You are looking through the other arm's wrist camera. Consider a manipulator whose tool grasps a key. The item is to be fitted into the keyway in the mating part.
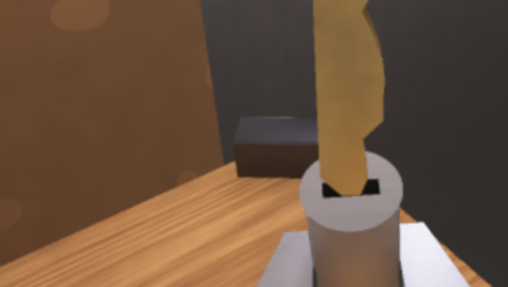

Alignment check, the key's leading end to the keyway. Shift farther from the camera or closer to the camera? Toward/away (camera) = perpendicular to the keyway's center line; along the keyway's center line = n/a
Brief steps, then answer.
Leading end at (350, 187), keyway at (350, 188)
Gap along the axis ≈ 5.8 mm
Pushed straight in, it lands at (353, 220)
Its miss has a component of 31.9 px closer to the camera
Scale that way ≈ 6.62 px/mm
Offset = 31.9 / 6.62 = 4.8 mm
Answer: farther
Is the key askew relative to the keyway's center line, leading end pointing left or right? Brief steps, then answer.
Leading end at (350, 187)
20 mm back along its center line: (350, 48)
If it were straight, that would be at (340, 50)
The difference has a component of 10.1 px right
At about 10.17 px/mm, that's 10.1 / 10.17 = 1.0 mm
Its tail end leans asin(1.0 / 20) = 3° that way, so its leading end points left
Answer: left
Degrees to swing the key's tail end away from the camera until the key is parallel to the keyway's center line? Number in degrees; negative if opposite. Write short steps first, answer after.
Leading end at (350, 187)
20 mm back along its center line: (350, 48)
If it were straight, that would be at (340, 50)
The difference has a component of 1.7 px farther from the camera
At about 6.37 px/mm, that's 1.7 / 6.37 = 0.3 mm
Its tail end leans asin(0.3 / 20) = 1° that way, so its leading end points closer to the camera
Answer: -1
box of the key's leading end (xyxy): [341, 179, 360, 195]
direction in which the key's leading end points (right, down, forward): [0.03, 0.83, 0.56]
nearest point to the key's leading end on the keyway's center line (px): (348, 156)
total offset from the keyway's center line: 4.8 mm
